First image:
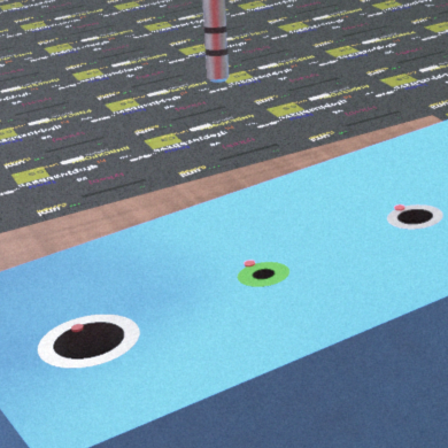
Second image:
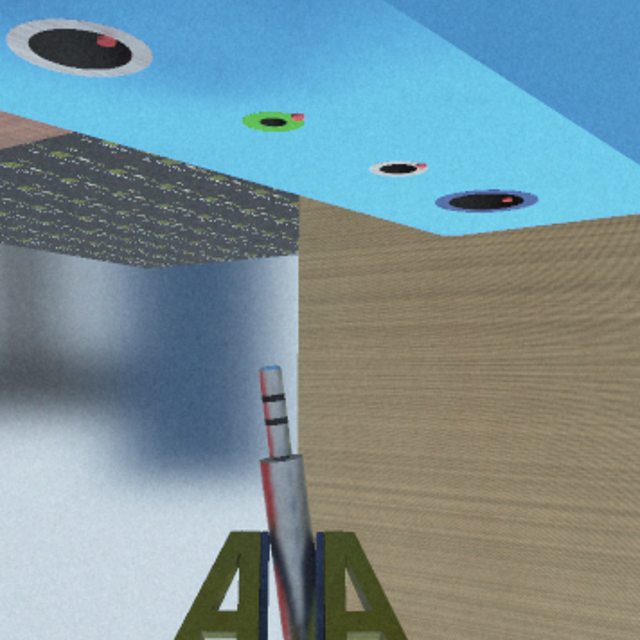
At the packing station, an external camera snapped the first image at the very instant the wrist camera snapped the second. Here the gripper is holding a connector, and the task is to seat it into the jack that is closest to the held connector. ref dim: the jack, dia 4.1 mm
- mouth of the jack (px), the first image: (263, 274)
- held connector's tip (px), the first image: (218, 80)
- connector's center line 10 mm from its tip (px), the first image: (214, 17)
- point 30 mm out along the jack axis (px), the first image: (241, 110)
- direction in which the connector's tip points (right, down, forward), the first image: [0.02, 0.93, 0.35]
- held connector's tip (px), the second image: (269, 366)
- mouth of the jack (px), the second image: (273, 122)
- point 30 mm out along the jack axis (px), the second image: (272, 330)
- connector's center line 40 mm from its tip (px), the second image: (301, 618)
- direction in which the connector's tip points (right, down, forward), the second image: [-0.12, -0.97, -0.20]
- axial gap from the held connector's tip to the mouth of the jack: 35.4 mm
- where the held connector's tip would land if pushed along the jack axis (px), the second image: (270, 115)
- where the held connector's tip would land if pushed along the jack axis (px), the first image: (245, 275)
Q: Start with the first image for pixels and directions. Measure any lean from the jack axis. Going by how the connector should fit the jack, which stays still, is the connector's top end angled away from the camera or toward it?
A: The top end is angled 6.4 degrees away from the camera.
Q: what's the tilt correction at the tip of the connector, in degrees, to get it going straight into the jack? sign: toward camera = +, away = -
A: -6.4°
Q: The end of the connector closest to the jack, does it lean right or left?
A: It leans left.
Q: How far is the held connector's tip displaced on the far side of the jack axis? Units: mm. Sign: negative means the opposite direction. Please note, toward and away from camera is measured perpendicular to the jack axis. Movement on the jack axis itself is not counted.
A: 0.4
